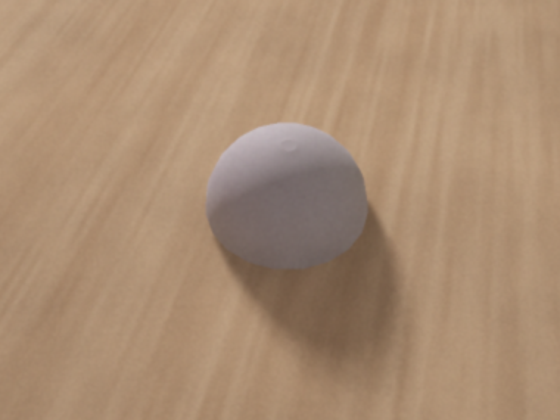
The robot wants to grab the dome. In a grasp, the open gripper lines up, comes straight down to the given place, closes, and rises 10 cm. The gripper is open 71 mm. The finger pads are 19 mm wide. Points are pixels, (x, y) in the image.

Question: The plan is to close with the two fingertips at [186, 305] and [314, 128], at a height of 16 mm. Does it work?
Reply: No.
